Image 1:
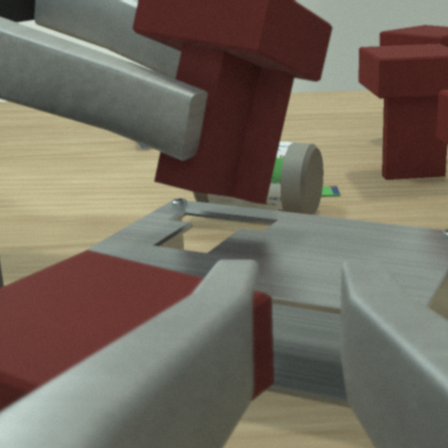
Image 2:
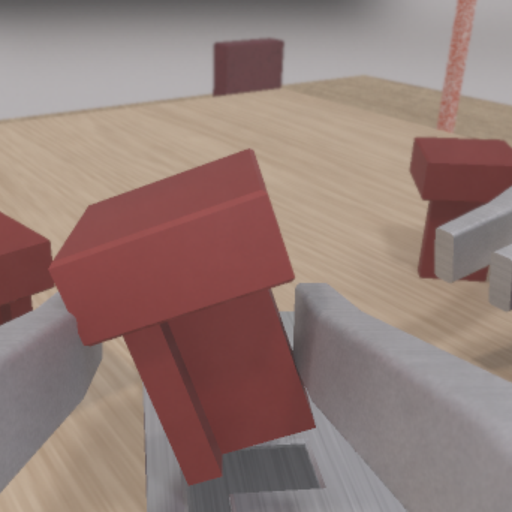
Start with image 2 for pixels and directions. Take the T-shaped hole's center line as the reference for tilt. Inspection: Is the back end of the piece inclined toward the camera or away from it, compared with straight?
The back end is inclined 3° away from the camera.
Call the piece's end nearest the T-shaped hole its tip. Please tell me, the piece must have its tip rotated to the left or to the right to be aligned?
To the left.
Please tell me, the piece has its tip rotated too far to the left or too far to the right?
Too far to the right.
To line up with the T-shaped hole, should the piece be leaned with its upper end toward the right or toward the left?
Its upper end should be leaned toward the right.
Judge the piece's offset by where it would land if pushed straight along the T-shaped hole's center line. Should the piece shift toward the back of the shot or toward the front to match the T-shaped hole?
Toward the back
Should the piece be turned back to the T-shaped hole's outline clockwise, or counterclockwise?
counterclockwise
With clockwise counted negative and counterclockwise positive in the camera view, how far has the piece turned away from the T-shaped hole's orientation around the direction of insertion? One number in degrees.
-5°
